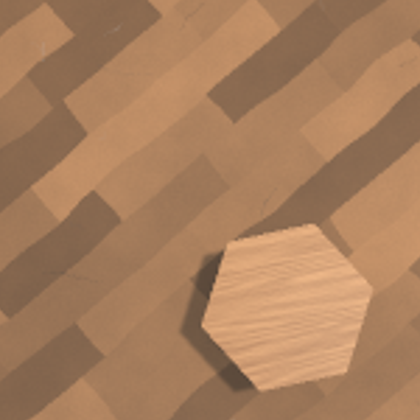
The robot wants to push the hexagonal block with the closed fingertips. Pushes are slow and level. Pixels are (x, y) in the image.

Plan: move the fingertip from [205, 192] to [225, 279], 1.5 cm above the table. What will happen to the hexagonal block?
It slides, and turns counterclockwise by about 15° (seen from above).

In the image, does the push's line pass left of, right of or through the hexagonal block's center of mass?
Left of it

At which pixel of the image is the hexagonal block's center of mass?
[283, 310]

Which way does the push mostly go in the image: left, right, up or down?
down
